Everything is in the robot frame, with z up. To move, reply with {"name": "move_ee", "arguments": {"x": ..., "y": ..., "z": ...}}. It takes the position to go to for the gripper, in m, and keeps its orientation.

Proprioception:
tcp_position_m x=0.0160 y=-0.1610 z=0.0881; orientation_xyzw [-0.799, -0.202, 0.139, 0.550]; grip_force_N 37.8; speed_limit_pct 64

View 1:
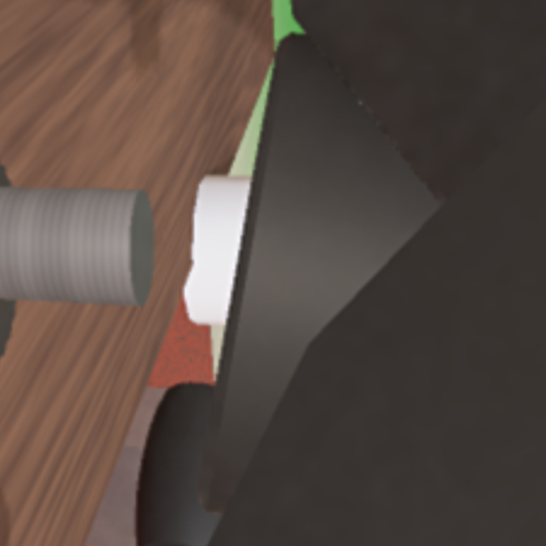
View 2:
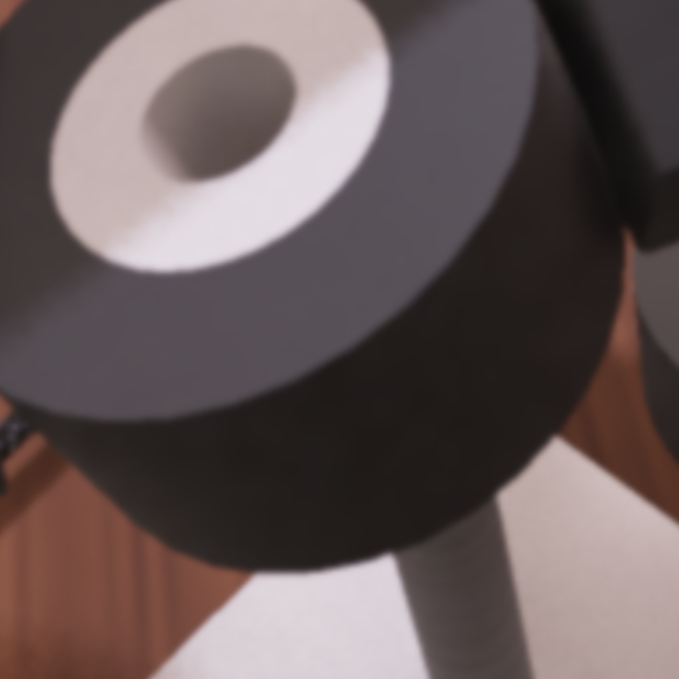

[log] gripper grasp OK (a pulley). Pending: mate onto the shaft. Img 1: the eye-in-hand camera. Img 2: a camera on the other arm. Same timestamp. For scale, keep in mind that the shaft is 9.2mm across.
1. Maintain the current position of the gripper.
{"name": "move_ee", "arguments": {"x": 0.0160, "y": -0.1610, "z": 0.0881}}
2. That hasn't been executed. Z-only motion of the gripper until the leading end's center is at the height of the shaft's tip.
{"name": "move_ee", "arguments": {"x": 0.0160, "y": -0.1610, "z": 0.0811}}
